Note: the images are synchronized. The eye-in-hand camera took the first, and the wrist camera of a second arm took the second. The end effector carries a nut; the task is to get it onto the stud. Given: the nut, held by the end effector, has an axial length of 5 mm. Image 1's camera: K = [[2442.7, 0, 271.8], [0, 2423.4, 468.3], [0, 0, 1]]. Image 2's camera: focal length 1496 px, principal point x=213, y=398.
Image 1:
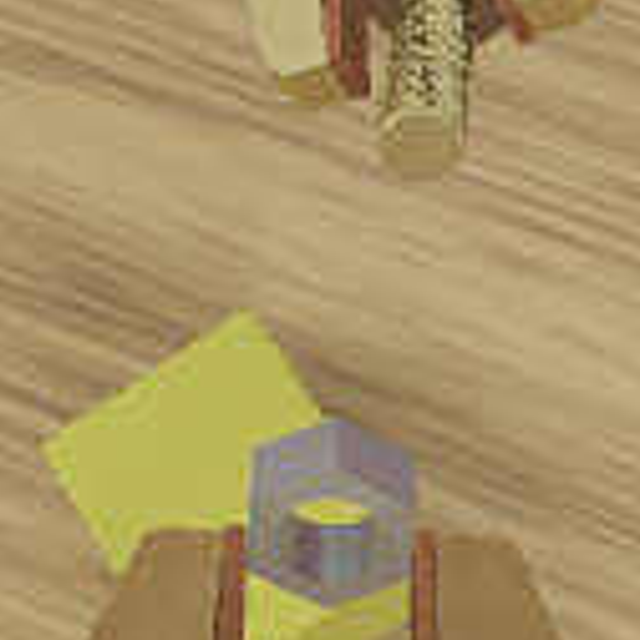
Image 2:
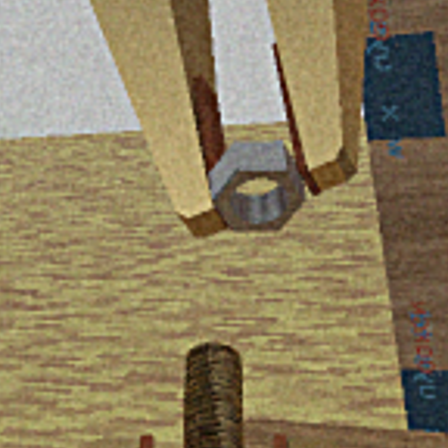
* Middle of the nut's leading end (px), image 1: x=332, y=483
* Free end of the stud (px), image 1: x=420, y=147
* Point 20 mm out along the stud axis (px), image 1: x=397, y=326
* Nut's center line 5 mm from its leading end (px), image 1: x=330, y=540
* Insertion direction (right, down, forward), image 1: [0.11, -0.64, 0.76]
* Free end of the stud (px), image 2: x=213, y=359
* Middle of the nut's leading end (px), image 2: x=259, y=201
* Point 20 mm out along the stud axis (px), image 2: x=213, y=222
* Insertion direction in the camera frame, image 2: [0.00, 0.77, -0.64]
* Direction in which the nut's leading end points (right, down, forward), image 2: [0.06, 0.74, -0.67]
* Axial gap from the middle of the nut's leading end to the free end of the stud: 28 mm
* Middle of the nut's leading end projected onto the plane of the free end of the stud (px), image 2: x=264, y=385
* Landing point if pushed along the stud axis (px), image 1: x=371, y=219

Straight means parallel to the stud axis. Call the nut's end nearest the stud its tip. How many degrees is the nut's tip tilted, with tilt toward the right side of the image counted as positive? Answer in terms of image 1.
-5°

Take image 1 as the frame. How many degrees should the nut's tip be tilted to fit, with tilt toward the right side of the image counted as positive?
5°

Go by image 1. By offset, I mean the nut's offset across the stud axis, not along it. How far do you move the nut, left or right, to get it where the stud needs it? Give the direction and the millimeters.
3 mm right

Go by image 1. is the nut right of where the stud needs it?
no

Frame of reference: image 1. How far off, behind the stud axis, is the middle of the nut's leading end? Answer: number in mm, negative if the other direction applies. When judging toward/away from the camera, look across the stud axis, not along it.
6

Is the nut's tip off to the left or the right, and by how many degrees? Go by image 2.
The right, 4°

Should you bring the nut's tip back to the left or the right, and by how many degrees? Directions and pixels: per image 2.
The left, 4°

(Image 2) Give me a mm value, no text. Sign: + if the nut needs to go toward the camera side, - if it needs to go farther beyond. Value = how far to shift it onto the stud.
4

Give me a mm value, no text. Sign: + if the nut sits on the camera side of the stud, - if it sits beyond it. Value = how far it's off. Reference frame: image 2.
-4
